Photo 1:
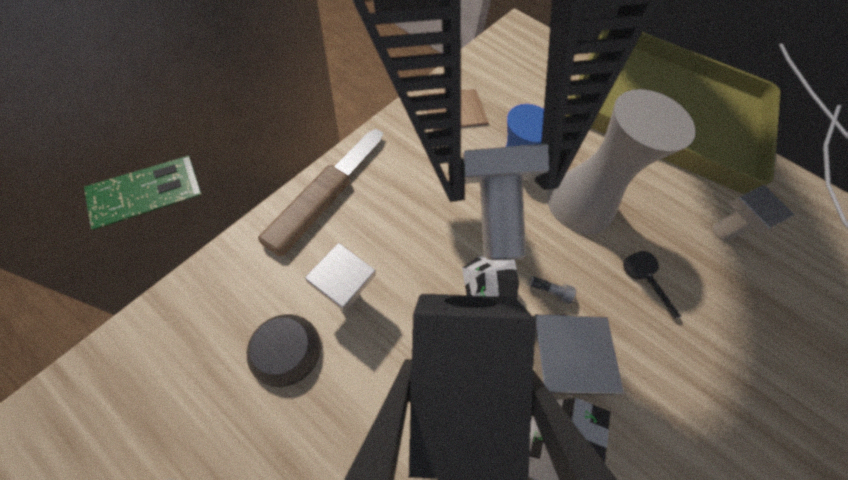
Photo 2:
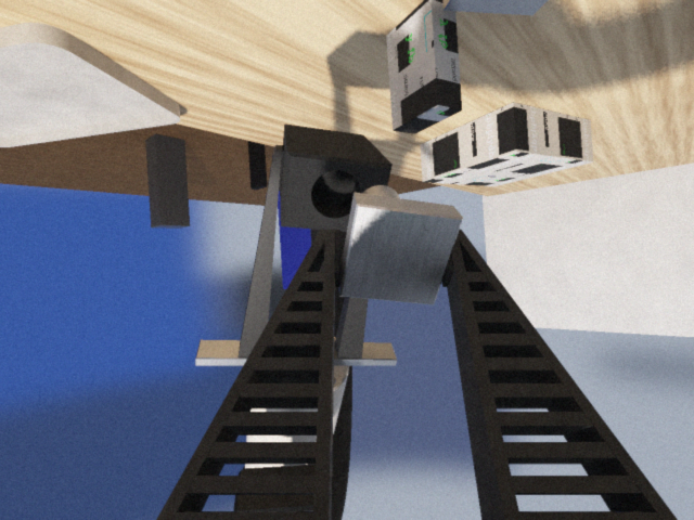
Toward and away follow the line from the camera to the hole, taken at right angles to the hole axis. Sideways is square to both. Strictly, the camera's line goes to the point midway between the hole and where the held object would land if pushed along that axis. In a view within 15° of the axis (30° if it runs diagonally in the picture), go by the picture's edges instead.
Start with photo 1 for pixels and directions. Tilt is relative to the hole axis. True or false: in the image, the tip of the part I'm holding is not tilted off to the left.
True
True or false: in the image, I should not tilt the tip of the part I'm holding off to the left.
False
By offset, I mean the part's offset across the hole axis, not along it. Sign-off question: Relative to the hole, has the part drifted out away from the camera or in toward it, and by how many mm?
Out away from the camera, 4.7 mm
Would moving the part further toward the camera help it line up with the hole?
Yes
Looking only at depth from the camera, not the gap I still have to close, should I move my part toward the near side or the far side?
Toward the near side.
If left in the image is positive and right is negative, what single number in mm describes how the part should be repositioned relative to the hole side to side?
+12.0 mm
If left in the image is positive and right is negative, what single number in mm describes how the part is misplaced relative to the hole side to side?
-12.0 mm
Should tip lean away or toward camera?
toward
